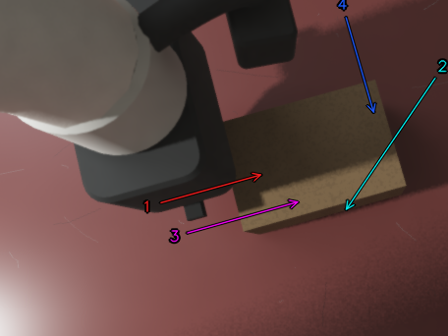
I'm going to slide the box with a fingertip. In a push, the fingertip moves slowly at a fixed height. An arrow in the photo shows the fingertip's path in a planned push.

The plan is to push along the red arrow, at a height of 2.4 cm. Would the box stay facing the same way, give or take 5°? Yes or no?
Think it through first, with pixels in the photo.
The push goes from [160, 202] to [260, 174].
In the photo, it goes mostly right.
The center of mass is at [314, 161].
The push's line passes through the center of mass.
Pushing right, through the center of mass, slides it with almost no turn.
Answer: Yes
